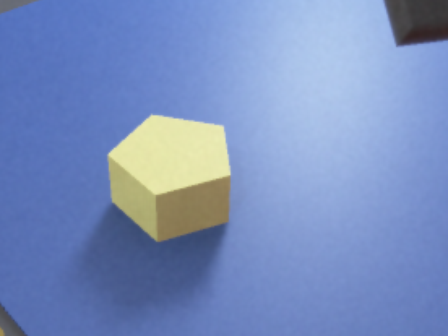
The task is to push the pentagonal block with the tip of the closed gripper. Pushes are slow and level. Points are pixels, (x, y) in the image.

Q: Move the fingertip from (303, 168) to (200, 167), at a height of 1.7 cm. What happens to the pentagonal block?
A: It slides along with almost no turn.
